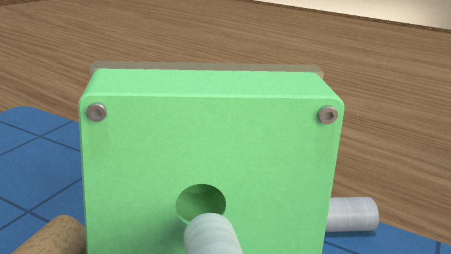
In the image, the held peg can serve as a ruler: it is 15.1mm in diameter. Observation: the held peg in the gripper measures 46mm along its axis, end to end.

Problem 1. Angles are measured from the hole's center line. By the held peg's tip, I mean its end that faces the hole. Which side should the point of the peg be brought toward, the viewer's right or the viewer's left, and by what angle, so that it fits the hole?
The viewer's right, 4.0°

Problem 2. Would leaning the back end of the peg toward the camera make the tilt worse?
Yes

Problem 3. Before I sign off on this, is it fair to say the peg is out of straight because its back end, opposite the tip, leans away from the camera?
No

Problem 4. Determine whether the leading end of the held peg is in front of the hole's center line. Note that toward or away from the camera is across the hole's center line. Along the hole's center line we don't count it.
No

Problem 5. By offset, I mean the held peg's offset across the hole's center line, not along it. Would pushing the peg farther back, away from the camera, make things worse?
Yes

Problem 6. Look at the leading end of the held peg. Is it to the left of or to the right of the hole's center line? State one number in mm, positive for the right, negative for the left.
1

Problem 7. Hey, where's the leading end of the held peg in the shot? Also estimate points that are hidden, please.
(208, 235)

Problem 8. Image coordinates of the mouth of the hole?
(200, 205)

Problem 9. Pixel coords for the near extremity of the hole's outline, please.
(198, 184)

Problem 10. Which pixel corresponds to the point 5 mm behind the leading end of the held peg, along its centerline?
(211, 244)

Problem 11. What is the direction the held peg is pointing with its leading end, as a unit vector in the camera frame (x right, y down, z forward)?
[-0.10, -0.15, 0.98]

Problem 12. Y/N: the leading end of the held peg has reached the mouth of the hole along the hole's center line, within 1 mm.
No

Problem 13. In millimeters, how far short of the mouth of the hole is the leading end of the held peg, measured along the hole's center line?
11 mm

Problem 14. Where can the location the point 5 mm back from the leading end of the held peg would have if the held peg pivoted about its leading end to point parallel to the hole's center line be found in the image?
(210, 247)

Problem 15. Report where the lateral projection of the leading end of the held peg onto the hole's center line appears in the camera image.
(203, 229)

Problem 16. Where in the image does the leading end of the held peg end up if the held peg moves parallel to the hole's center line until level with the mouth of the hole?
(206, 212)
